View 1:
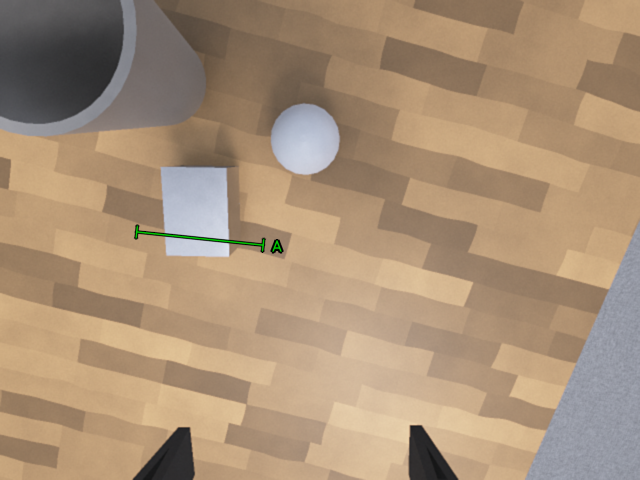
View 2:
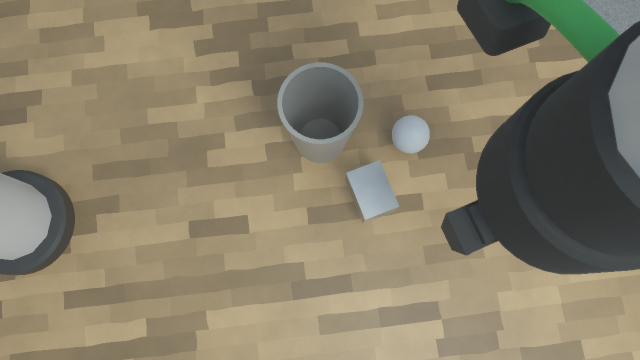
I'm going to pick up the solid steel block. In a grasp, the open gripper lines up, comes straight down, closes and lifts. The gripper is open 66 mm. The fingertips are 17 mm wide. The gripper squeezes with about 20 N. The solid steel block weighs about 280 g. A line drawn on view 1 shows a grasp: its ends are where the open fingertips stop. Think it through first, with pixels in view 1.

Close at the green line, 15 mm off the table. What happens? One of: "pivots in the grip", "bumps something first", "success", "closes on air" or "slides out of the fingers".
Open fingertips: [136, 231] and [263, 245]
Way in: clear.
The fingers overlap it by 12 mm from their tips.
Width at the pads: 30 mm
Once gripped, the pads press on it head-on.
Weight: about 280 g
Center of mass: [204, 208], 17 mm horizontally from the middle of where it's gripped
The pads can hold that.
Answer: success
